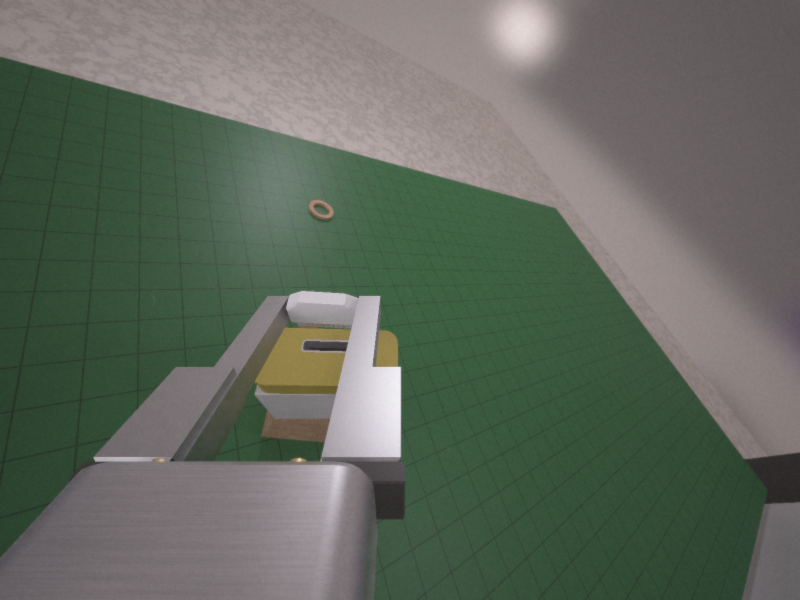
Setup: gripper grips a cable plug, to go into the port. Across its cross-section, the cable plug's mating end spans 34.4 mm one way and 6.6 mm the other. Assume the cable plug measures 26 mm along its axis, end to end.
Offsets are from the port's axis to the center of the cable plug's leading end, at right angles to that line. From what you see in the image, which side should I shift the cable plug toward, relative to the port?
The left
